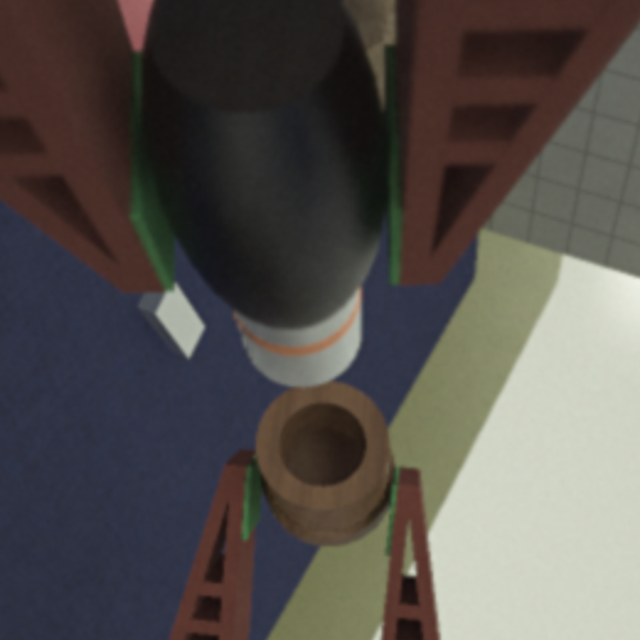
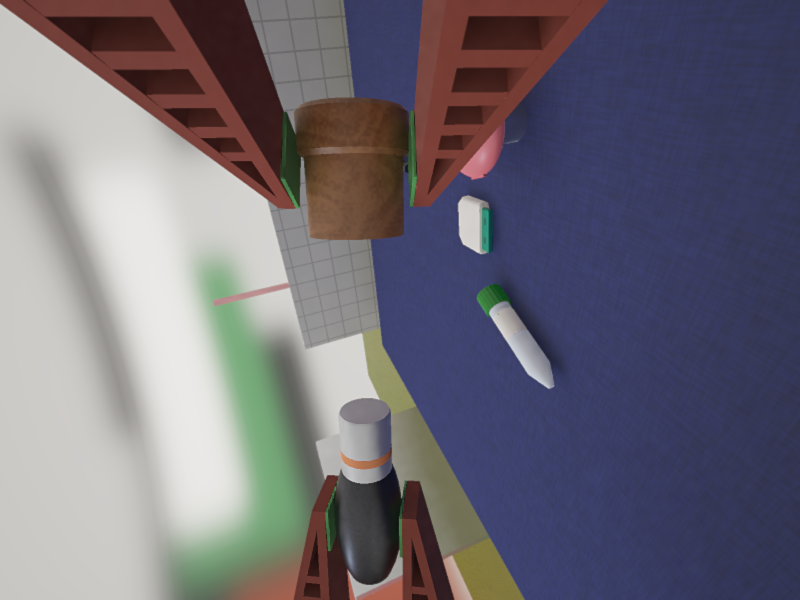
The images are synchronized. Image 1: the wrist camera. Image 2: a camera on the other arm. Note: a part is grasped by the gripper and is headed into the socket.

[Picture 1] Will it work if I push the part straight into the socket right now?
Yes. It's lined up and straight, so guide it straight in.
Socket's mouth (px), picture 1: (322, 444)
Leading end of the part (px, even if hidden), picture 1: (302, 333)
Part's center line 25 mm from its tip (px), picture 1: (285, 240)
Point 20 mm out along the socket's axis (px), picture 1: (316, 409)
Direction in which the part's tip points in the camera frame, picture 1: [-0.02, 0.19, 0.98]
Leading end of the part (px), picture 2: (364, 410)
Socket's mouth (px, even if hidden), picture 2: (357, 234)
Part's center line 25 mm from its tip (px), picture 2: (367, 481)
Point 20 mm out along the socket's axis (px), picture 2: (360, 308)
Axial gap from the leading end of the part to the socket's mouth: 51.3 mm
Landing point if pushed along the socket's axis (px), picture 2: (357, 234)
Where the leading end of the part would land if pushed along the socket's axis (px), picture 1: (322, 444)
